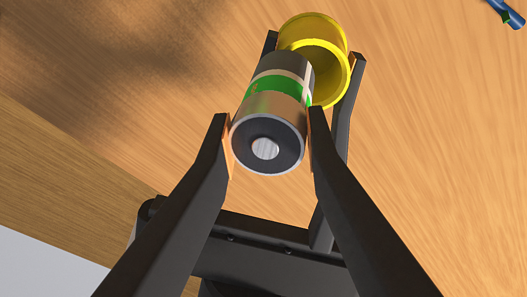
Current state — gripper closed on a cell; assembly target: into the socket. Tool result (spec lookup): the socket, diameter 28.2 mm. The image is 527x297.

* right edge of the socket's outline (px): [342, 78]
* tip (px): [284, 77]
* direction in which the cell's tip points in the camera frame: [0.17, -0.60, 0.78]
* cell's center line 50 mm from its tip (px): [265, 147]
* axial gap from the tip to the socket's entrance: 5.9 mm
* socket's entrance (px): [310, 77]
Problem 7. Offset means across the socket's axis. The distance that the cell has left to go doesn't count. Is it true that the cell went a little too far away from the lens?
No
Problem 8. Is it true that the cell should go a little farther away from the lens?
Yes
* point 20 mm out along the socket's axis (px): [310, 97]
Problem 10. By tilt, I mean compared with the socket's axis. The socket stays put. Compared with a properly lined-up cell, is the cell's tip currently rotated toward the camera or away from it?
The tip is rotated 4° toward the camera.
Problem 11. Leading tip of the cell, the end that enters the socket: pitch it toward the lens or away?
Away
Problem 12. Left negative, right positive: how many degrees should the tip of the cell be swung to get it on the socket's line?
-5°
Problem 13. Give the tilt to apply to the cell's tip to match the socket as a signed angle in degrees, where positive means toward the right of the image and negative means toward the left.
-5°
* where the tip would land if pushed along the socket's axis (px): [285, 72]
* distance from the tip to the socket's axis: 11.5 mm
